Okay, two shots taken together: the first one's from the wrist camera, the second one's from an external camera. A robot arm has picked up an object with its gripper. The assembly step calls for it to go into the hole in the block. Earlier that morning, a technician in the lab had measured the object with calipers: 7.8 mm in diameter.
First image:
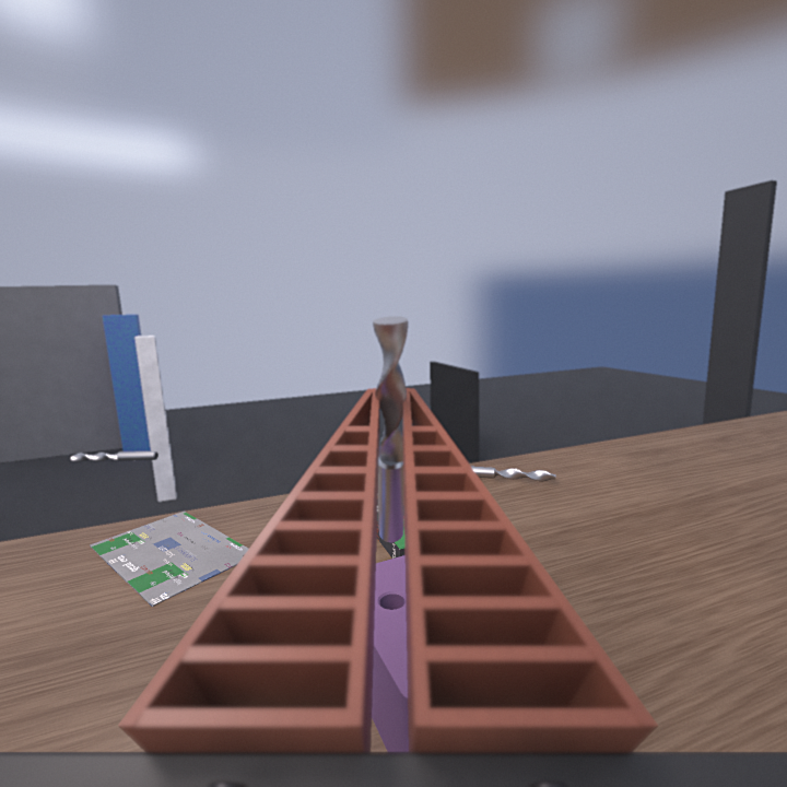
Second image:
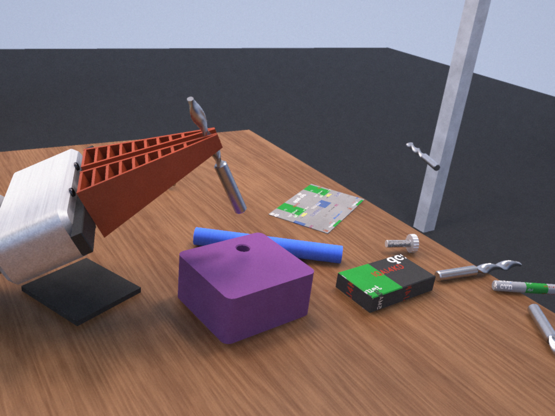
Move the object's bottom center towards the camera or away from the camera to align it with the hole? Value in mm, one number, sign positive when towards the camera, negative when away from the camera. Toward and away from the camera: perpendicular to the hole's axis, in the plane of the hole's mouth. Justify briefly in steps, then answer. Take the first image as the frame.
The first image: bottom at [391, 533], hole at [392, 600]
The second image: bottom at [241, 210], hole at [243, 247]
Let g be the gap along the axis, d the offset away from the first image's camera, and s the offset to the right in the first image
s ≈ 0.6 mm
In the first image it looks 19.4 mm out along the axis: 0.82 g + 0.58 d = 19.4
In the second image it looks -3.2 mm across the axis (right is positive): 0.97 d + 0.25 s = -3.2
Solving: g = 26.1 mm, d = -3.5 mm
Answer: -3.5
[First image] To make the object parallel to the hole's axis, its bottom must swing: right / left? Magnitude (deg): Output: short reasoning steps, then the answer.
Bottom at [391, 533]
50 mm back along its center line: [390, 413]
If it were straight, that would be at [385, 379]
The difference has a component of 3.7 px right
At about 3.62 px/mm, that's 3.7 / 3.62 = 1.0 mm
Its top leans asin(1.0 / 50) = 1° that way, so its bottom points left
Answer: 1° right
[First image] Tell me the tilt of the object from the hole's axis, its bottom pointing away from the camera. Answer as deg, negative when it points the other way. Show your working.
If it were straight, the object would be seen about 62° from end-on
It's seen about 36° from end-on
Its top leans 62 - 36 = 26° towards the camera, so its bottom points away from the camera
Answer: 26
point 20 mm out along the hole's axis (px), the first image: [389, 545]
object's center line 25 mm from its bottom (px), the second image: [225, 176]
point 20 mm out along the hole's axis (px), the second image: [245, 219]
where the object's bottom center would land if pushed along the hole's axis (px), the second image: [237, 248]
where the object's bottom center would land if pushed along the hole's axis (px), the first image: [394, 606]
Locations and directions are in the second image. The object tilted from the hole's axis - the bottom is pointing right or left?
right
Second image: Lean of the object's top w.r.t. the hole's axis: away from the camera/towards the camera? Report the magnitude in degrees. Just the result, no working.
8° towards
